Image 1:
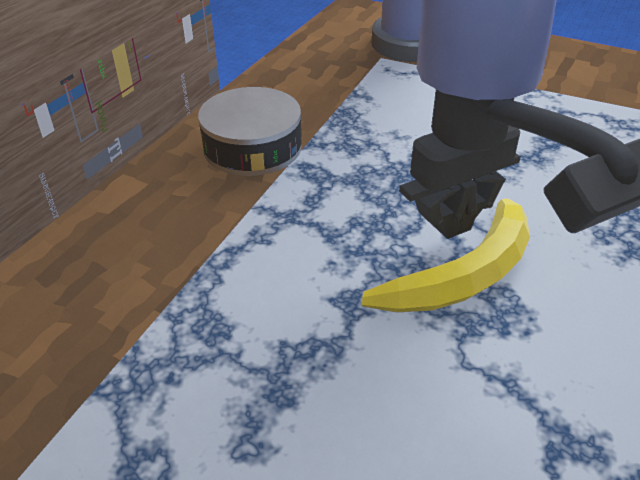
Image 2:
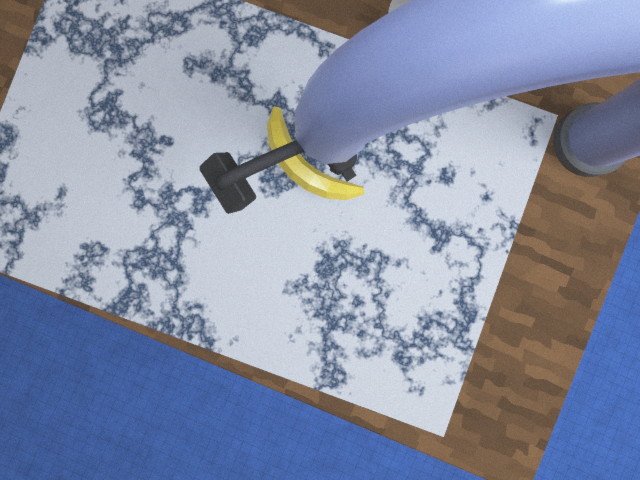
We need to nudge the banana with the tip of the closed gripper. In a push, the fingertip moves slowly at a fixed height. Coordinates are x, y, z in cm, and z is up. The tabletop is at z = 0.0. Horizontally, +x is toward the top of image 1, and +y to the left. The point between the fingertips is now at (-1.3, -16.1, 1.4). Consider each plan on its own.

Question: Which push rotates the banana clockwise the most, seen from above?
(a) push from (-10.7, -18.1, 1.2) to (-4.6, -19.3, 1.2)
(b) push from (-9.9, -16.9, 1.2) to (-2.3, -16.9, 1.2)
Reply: (b)
